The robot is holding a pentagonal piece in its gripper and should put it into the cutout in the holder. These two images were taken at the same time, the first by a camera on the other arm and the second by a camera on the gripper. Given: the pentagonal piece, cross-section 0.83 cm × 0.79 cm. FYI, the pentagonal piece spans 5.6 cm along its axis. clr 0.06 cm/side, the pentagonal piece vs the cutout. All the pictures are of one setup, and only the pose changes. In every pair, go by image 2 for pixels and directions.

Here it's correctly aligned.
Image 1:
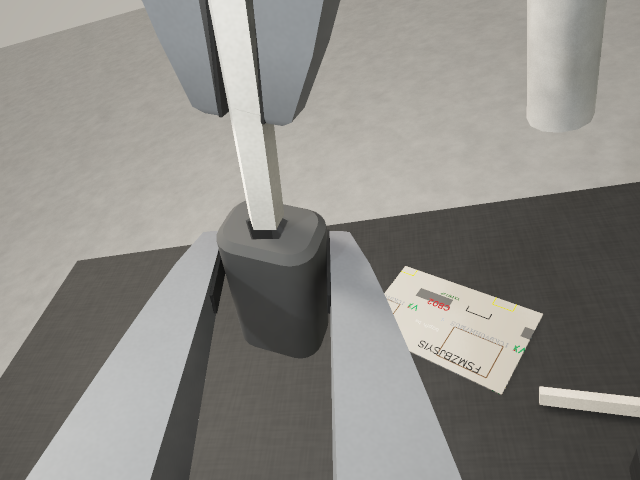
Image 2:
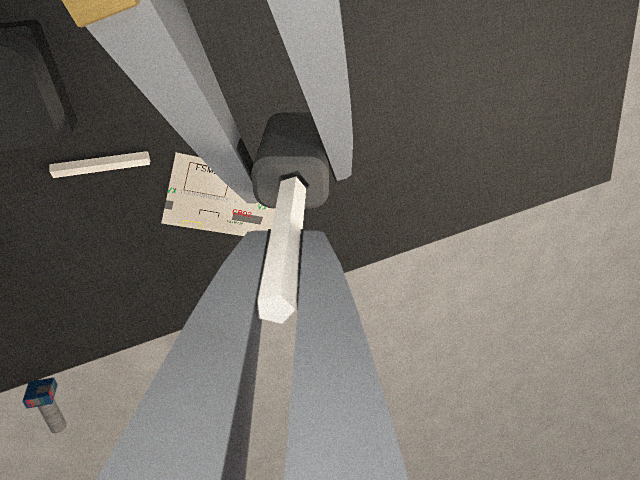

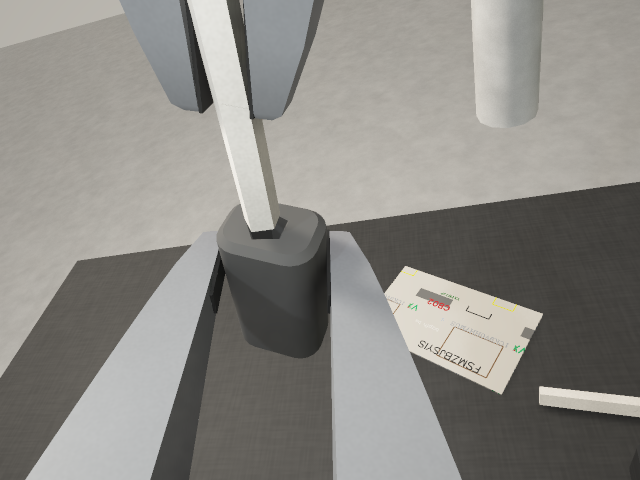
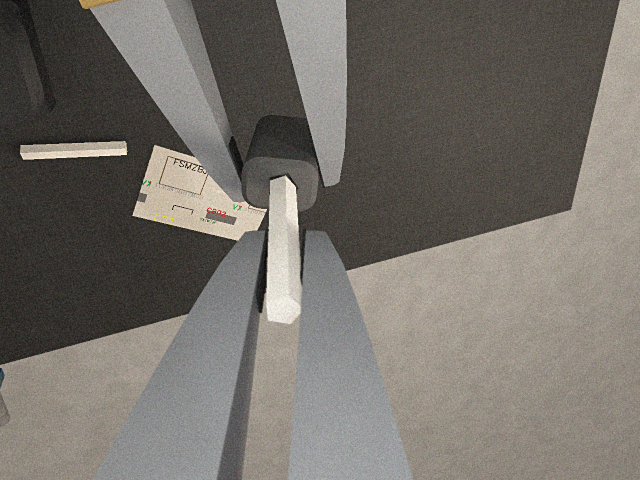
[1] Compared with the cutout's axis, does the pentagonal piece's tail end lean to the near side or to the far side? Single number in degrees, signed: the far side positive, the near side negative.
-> 1

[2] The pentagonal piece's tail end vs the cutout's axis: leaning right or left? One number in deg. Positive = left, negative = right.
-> -4

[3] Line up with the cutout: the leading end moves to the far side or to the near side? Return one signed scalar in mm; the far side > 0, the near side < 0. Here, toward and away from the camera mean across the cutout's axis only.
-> 2

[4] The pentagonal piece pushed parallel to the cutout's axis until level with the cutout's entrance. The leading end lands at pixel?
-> [282, 183]

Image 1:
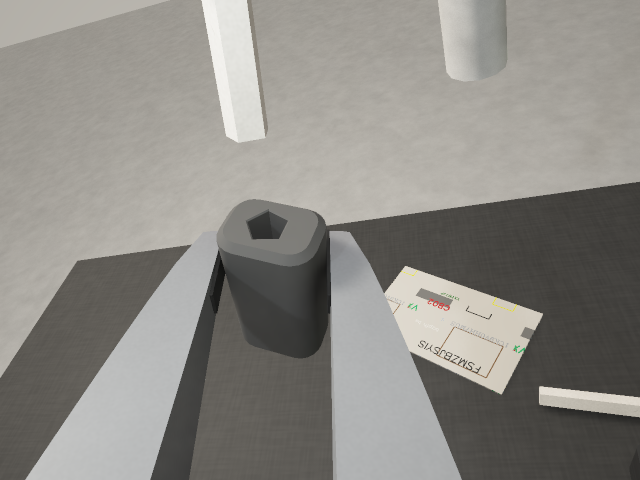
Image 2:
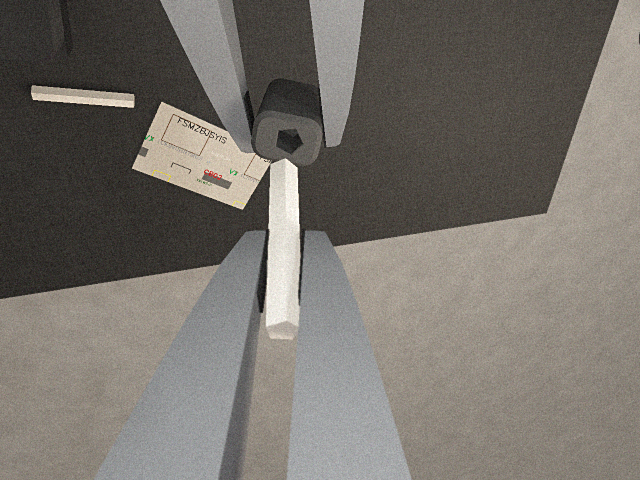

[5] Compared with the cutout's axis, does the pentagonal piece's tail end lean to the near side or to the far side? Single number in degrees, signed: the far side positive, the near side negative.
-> 14

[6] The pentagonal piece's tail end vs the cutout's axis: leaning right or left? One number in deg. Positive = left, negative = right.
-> -7

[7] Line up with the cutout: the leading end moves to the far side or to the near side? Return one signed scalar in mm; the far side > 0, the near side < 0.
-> 2

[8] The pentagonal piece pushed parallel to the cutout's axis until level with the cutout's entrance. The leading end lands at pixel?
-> [289, 136]
